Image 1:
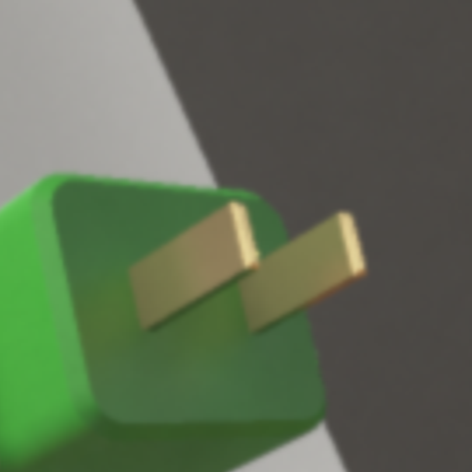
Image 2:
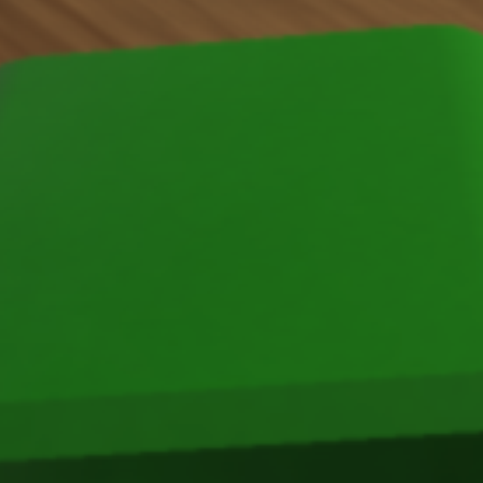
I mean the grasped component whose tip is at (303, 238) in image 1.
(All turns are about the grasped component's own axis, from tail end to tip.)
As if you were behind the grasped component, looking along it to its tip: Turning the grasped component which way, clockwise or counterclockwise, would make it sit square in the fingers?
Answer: Clockwise
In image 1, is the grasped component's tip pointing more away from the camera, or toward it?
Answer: Toward
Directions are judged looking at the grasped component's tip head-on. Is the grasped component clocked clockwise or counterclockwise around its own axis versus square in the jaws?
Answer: Clockwise
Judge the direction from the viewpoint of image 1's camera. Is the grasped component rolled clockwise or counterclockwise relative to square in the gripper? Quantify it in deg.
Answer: Clockwise, 9°
